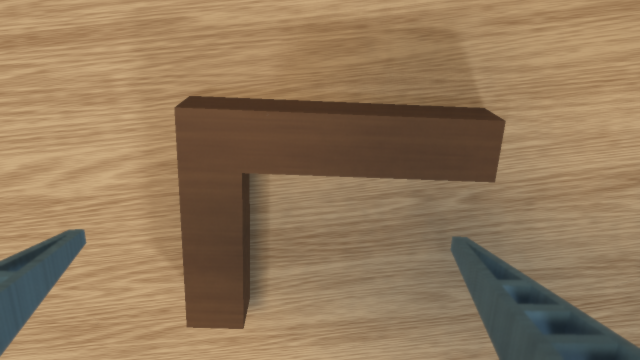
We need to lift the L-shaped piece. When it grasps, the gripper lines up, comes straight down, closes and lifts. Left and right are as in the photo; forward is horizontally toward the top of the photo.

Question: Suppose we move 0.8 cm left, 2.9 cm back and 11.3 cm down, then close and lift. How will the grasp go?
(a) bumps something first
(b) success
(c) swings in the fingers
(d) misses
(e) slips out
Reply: b
